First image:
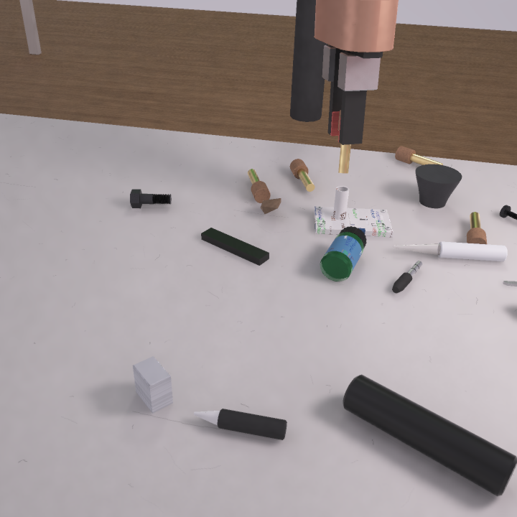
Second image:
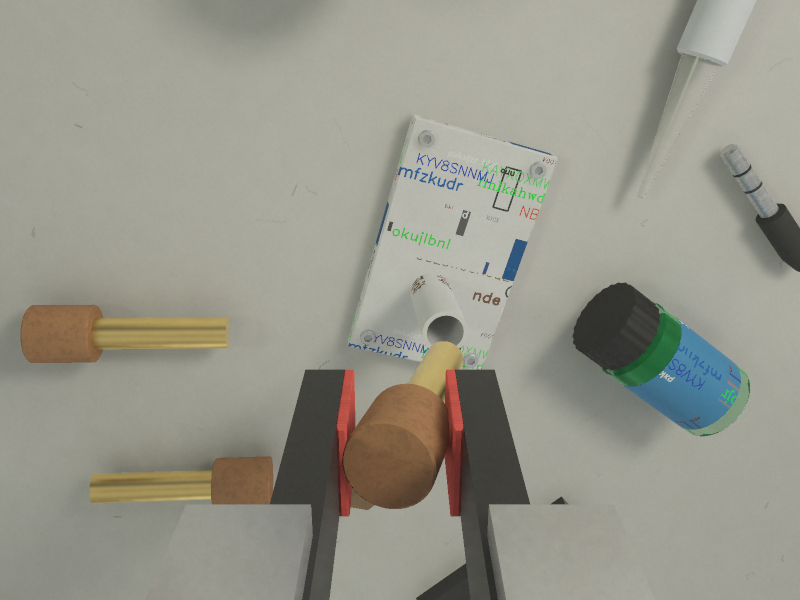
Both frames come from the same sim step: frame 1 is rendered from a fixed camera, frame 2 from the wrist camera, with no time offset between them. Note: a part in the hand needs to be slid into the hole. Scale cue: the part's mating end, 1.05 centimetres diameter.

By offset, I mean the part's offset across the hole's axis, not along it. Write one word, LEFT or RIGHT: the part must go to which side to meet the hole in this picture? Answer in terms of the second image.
RIGHT

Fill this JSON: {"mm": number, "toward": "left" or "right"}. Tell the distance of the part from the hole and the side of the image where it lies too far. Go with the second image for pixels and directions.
{"mm": 3, "toward": "left"}

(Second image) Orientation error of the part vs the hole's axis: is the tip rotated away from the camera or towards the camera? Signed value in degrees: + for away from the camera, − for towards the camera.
12

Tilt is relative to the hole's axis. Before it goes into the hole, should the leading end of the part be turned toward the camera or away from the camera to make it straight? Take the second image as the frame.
toward

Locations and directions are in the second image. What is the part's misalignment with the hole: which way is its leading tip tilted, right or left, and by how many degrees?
Right, 16 degrees

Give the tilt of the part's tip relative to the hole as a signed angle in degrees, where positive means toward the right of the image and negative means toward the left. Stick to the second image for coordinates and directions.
+16°
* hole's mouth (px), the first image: x=342, y=188
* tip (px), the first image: x=343, y=172
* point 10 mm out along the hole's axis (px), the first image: x=343, y=180
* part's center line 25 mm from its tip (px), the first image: x=345, y=148
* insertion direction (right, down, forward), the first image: [-0.03, 0.83, 0.55]
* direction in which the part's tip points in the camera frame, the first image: [-0.06, 0.97, 0.24]
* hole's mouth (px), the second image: x=445, y=332
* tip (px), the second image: x=444, y=359
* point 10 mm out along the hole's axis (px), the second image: x=450, y=347
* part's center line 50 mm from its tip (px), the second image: x=403, y=437
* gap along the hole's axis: 17 mm
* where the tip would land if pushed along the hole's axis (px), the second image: x=436, y=333
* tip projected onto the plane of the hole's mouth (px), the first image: x=341, y=187

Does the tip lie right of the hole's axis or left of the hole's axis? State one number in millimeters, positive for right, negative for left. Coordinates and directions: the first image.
-1

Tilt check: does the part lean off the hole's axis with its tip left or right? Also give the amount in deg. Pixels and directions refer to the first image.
right, 1 degree
